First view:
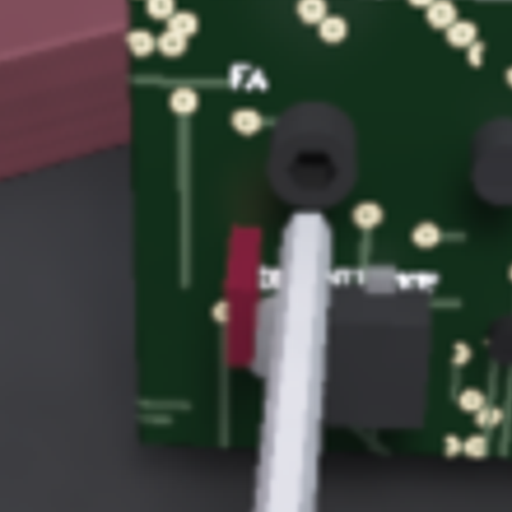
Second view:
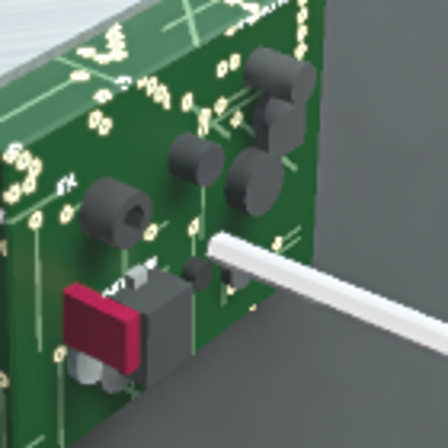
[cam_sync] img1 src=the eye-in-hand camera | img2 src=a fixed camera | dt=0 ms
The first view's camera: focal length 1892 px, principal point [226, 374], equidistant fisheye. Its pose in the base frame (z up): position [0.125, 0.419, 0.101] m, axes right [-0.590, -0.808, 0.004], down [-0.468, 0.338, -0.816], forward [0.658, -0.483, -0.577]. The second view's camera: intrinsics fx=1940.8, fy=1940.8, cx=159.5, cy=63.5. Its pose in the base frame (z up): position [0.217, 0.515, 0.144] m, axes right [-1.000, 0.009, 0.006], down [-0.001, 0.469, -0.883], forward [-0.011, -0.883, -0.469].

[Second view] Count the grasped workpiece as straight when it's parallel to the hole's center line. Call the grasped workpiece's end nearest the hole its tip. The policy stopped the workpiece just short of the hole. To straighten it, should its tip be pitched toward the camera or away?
Its tip should be pitched toward the camera.
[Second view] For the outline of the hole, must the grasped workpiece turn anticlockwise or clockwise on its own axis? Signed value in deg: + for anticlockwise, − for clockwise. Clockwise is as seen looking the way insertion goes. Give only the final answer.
0
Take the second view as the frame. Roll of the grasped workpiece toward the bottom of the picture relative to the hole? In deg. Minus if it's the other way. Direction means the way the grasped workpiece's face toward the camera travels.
0
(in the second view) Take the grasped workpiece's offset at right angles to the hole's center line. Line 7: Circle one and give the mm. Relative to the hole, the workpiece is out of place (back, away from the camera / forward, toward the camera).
Forward, toward the camera, 1 mm
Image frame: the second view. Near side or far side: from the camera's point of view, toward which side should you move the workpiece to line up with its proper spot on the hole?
Far side
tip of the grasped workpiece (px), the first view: [308, 231]
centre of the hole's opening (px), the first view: [312, 171]
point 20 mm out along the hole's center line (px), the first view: [305, 324]
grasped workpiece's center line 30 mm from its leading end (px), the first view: [285, 497]
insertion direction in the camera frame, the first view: [0.06, -0.58, 0.82]
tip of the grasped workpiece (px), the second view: [215, 246]
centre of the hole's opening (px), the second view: [133, 221]
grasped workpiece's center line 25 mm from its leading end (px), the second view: [423, 332]
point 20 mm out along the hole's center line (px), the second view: [288, 290]
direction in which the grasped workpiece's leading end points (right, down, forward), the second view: [-0.77, -0.27, 0.59]
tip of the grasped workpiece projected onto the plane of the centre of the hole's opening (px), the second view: [132, 209]
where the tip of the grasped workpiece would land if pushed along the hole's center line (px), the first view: [311, 153]
